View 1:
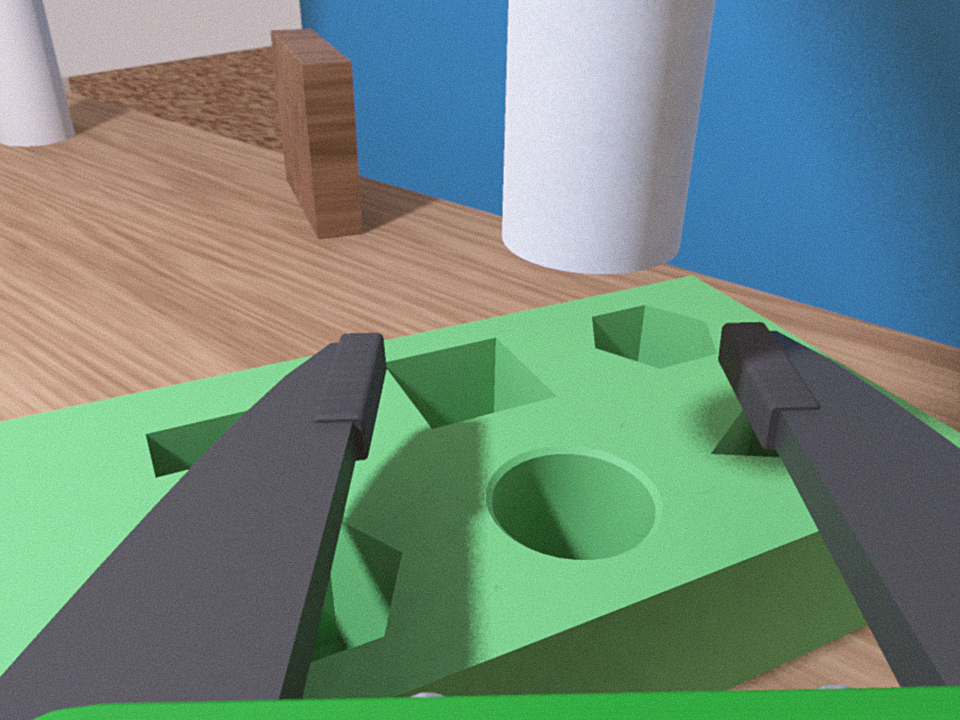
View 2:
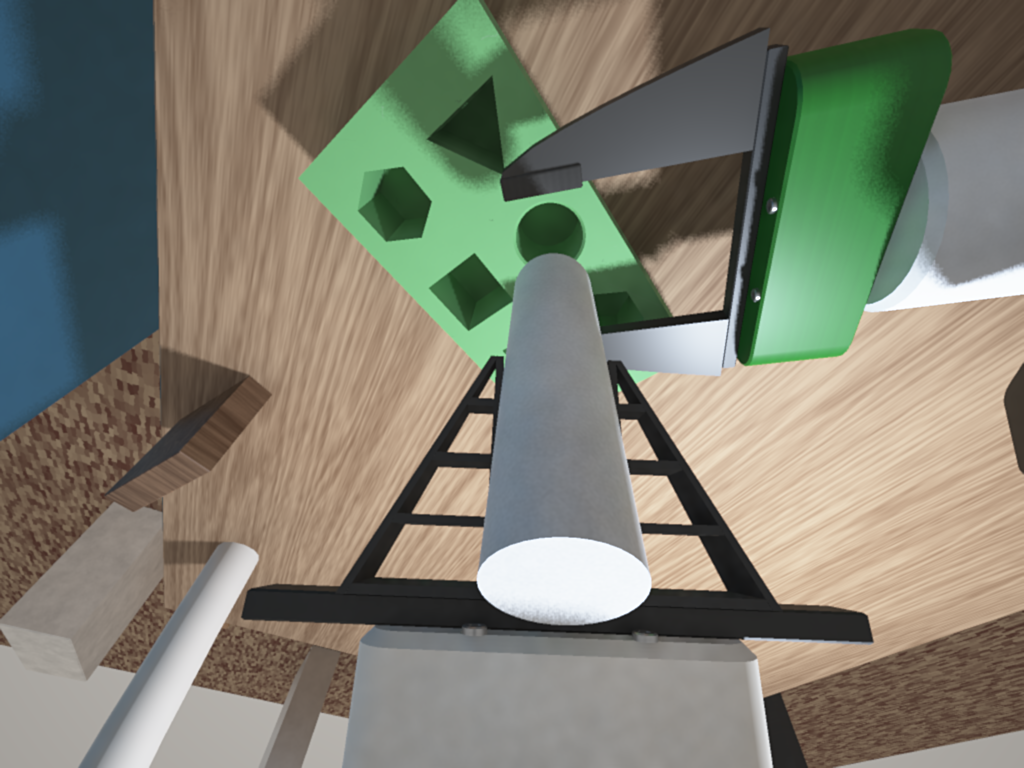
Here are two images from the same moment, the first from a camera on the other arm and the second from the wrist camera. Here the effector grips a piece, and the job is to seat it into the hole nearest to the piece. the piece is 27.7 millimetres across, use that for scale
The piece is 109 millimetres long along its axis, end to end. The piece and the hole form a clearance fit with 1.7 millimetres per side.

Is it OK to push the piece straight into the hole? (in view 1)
Yes. It's lined up and straight, so slide it straight in.
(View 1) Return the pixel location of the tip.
(590, 238)
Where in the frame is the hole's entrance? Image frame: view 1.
(573, 497)
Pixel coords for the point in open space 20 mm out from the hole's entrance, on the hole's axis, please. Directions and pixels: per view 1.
(581, 410)
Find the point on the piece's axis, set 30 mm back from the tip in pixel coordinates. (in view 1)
(607, 35)
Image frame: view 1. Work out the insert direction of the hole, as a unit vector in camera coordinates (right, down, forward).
[-0.01, 0.86, 0.50]
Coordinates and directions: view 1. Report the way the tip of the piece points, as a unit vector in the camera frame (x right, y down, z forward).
[-0.01, 0.86, 0.50]
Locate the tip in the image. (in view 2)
(552, 290)
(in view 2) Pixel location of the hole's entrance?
(549, 238)
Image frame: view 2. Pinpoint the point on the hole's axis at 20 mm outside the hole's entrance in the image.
(549, 254)
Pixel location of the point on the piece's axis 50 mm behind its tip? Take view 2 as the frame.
(555, 370)
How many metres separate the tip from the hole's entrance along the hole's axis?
0.0527 m
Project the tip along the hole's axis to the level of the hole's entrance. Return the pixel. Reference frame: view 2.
(550, 240)
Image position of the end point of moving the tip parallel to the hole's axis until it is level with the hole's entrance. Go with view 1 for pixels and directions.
(567, 499)
